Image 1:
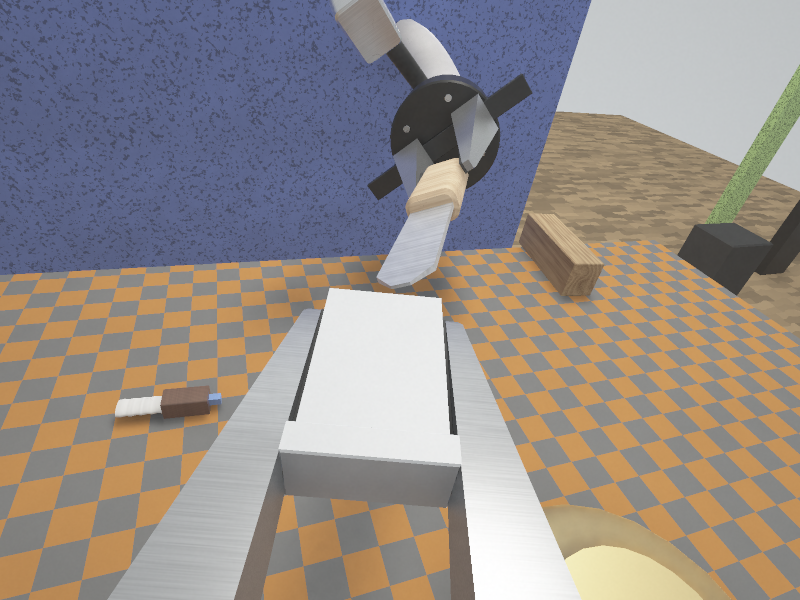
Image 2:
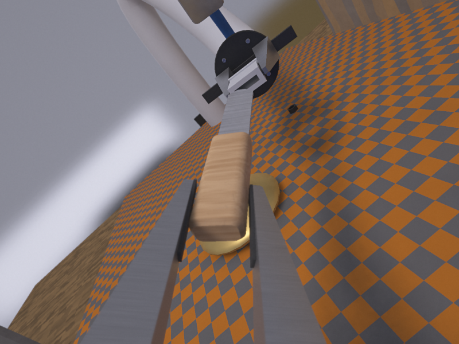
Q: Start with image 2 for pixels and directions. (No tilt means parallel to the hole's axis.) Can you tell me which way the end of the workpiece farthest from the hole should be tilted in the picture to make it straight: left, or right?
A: Right
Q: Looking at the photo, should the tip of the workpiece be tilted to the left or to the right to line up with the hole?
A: To the left.
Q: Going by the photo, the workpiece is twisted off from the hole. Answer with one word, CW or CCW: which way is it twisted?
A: CW
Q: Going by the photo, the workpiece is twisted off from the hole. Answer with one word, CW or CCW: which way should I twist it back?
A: CCW
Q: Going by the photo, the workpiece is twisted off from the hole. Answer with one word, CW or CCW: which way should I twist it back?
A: CCW
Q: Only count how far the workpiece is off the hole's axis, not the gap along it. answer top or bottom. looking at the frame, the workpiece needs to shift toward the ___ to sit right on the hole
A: top
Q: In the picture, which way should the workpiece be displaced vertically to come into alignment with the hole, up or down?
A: Up
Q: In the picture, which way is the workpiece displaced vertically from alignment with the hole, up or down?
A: Down
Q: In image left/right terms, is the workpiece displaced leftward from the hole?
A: Yes
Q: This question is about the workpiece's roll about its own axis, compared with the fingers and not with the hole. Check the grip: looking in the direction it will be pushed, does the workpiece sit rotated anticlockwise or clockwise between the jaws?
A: It sits rotated anticlockwise between the jaws.
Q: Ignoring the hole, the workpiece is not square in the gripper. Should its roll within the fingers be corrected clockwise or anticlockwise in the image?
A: Clockwise
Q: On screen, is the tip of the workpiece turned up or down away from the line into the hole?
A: up
